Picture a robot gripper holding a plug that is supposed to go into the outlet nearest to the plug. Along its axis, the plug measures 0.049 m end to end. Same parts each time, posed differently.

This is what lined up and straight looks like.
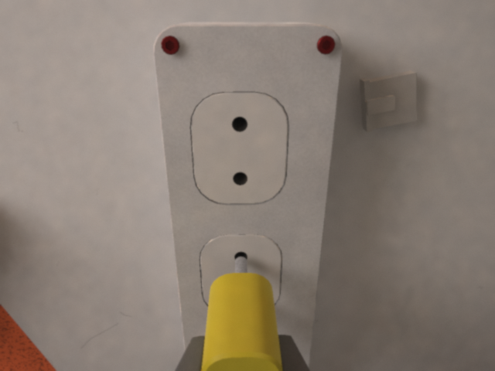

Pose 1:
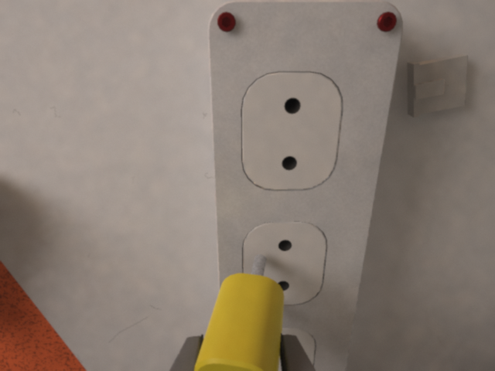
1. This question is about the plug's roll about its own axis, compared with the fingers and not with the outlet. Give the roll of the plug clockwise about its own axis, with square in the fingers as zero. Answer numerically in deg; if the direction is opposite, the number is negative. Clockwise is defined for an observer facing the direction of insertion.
0

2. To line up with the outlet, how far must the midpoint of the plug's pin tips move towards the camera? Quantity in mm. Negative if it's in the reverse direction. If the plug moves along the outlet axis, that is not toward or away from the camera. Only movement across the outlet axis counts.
+3

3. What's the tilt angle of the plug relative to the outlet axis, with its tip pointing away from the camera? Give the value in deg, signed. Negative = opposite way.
-3

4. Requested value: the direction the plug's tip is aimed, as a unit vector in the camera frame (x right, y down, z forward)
[0.17, -0.49, 0.85]

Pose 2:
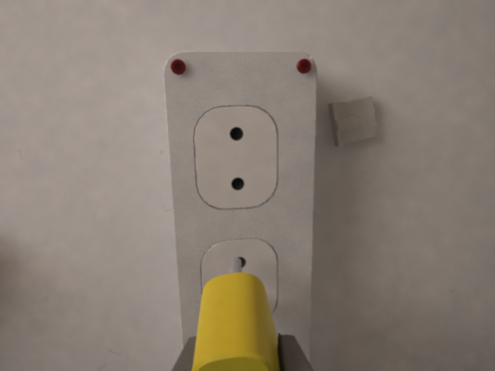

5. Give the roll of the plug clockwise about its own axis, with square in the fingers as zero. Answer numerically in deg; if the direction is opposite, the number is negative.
-13

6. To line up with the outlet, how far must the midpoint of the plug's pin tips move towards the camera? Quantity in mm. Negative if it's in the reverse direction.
-6

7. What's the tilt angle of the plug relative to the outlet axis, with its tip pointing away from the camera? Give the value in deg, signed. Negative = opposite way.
-10

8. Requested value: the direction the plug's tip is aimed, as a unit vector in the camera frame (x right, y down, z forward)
[-0.02, -0.43, 0.90]

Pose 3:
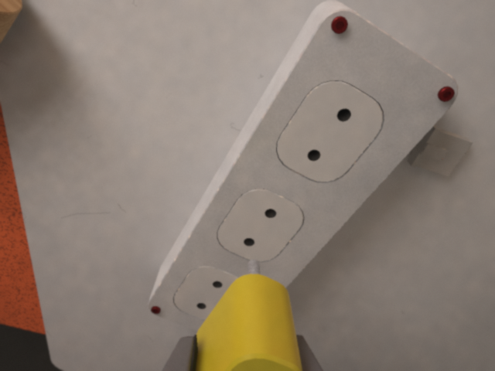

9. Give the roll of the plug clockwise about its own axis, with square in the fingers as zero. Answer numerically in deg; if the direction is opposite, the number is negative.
+31

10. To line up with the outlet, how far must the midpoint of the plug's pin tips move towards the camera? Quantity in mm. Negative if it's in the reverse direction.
+4

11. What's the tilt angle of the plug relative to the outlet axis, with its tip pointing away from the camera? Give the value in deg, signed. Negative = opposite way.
+7

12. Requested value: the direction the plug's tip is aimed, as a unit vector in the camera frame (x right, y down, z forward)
[-0.02, -0.43, 0.90]

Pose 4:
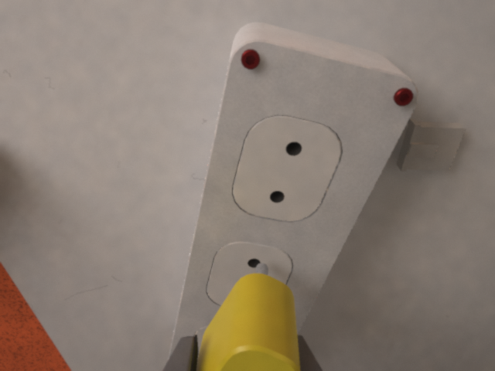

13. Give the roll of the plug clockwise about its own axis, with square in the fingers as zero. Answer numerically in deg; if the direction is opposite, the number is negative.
+28

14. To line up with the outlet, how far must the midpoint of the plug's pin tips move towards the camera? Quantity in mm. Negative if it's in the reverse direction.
-3

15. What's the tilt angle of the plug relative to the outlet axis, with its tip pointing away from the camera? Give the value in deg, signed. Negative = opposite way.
+12

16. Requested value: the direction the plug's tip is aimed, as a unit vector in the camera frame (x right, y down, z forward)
[0.06, -0.37, 0.93]

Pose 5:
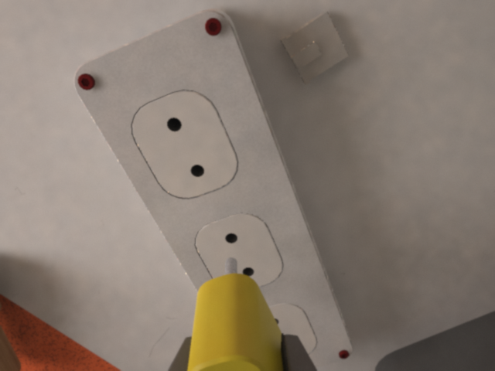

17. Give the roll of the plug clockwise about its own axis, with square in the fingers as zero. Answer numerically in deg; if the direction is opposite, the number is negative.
-21

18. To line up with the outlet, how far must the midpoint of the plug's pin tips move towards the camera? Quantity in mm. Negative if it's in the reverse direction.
0

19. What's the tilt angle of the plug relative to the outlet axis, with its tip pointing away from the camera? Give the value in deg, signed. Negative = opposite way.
0

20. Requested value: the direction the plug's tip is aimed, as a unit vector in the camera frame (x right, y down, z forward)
[-0.03, -0.45, 0.89]
